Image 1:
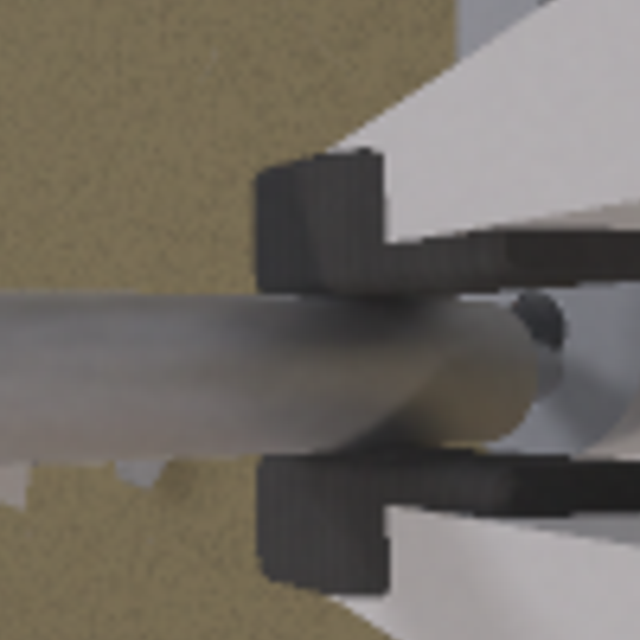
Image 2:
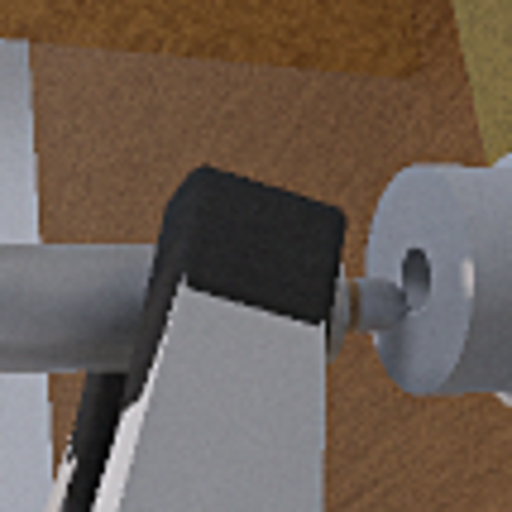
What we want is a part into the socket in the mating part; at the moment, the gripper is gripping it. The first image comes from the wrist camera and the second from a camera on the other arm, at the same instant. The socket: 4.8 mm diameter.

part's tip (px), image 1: (546, 371)
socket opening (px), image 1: (533, 330)
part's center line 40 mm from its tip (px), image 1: (39, 378)
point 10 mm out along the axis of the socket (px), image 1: (426, 330)
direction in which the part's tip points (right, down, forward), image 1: [0.83, -0.02, 0.55]
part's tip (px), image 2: (399, 304)
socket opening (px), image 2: (414, 279)
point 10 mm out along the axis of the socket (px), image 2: (291, 280)
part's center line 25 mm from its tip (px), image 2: (78, 307)
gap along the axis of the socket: 0.1 mm
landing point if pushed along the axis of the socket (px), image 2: (401, 304)
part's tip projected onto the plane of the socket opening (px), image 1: (547, 371)
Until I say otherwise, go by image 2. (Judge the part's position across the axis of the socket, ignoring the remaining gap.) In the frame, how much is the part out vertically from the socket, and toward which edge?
1.9 mm, toward the bottom edge
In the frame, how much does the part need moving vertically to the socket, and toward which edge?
1.9 mm, toward the top edge
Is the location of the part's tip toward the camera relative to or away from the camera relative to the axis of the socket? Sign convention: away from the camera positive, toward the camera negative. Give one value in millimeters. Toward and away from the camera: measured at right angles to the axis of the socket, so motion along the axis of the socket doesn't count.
+2.2
